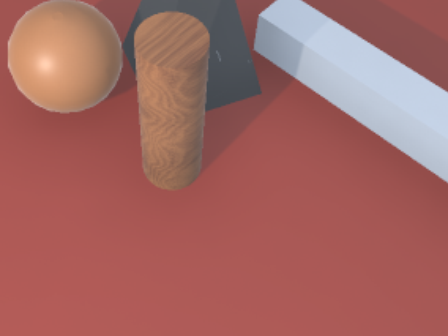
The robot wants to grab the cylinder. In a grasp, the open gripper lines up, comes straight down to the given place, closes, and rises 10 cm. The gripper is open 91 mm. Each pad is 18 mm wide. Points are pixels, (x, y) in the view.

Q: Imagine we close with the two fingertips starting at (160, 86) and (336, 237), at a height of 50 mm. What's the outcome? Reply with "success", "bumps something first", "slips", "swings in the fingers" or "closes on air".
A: bumps something first
